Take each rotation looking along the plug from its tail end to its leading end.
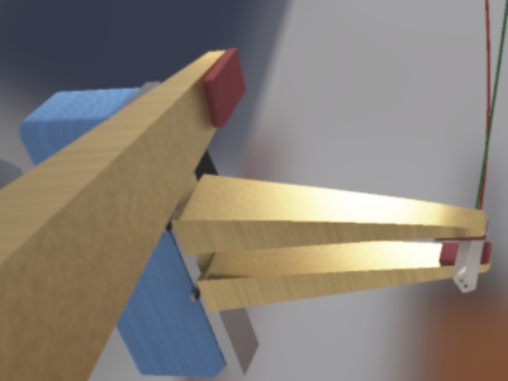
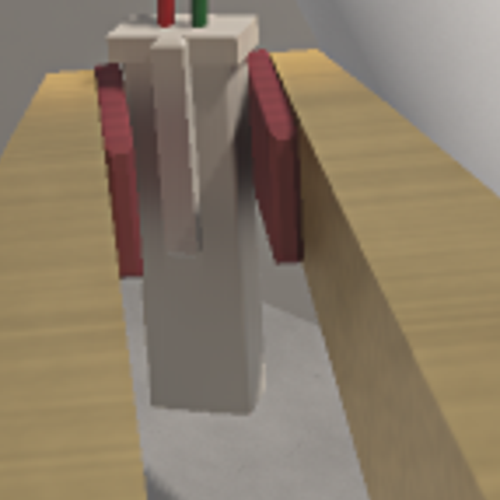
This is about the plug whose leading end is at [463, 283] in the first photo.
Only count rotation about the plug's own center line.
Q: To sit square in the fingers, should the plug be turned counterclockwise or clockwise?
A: counterclockwise
